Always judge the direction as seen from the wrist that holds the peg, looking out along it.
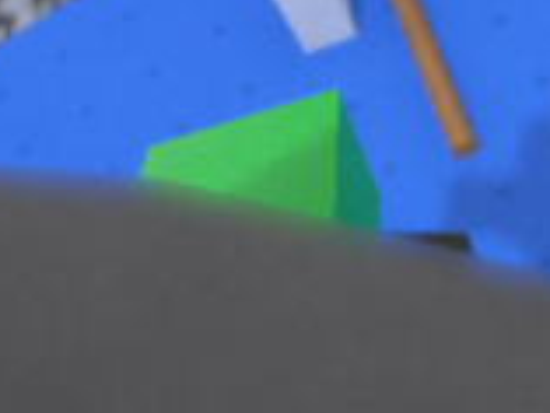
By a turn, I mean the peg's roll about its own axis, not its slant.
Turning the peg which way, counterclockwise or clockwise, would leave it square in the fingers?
Clockwise
